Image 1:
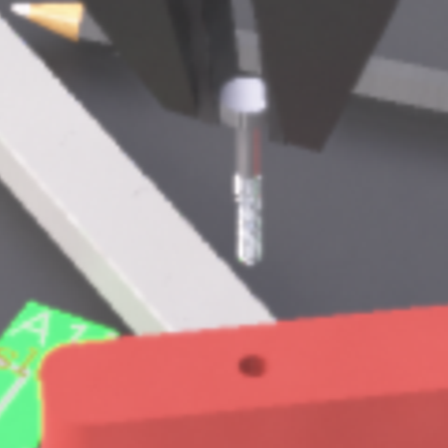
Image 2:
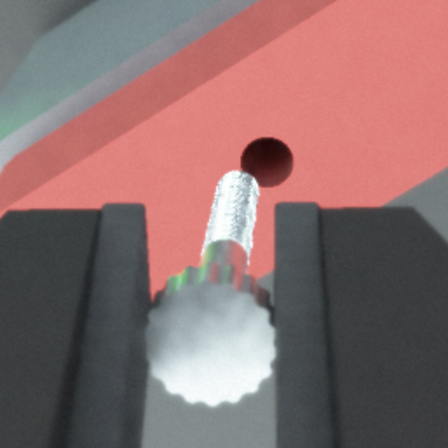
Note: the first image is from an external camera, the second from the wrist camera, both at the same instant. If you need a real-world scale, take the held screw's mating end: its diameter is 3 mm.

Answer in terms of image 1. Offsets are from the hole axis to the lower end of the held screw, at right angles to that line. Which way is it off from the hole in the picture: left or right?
Left
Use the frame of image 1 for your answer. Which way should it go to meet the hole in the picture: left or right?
Right
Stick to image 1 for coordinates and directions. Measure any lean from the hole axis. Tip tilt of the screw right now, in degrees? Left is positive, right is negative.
-3°
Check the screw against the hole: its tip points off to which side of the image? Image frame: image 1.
Right
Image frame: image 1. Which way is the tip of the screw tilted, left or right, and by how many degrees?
Right, 3 degrees
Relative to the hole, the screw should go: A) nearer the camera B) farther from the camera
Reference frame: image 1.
A
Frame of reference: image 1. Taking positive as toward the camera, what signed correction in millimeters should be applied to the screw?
+3.5 mm
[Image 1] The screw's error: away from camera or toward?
Away from the camera.
